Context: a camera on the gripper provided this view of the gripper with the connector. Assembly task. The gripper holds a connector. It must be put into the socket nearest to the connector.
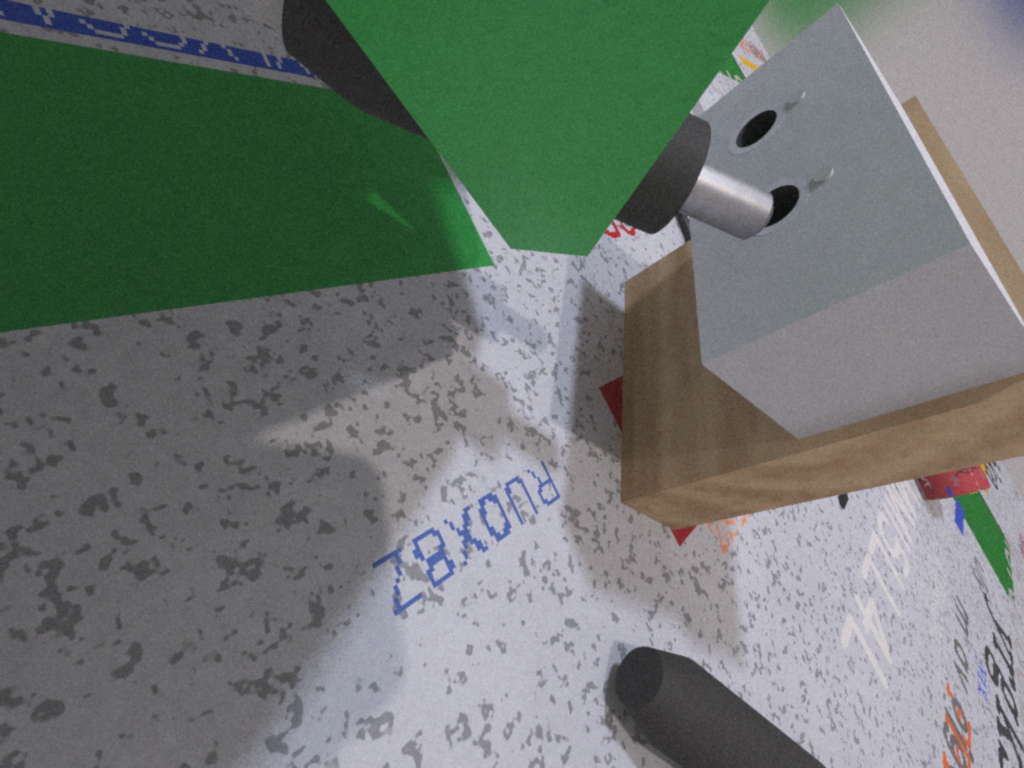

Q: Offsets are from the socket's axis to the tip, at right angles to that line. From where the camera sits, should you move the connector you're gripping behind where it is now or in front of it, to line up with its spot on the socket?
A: Behind
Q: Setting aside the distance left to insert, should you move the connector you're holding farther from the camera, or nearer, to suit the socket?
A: Farther
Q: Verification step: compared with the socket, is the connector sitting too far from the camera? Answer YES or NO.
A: NO
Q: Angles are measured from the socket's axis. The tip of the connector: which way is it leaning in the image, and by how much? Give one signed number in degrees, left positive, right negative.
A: -18°
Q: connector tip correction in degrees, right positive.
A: -18
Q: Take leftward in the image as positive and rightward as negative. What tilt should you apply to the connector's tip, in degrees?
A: 18°
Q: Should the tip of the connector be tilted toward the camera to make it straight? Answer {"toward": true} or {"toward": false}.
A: {"toward": false}
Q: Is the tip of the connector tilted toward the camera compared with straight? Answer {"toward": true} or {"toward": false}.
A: {"toward": true}
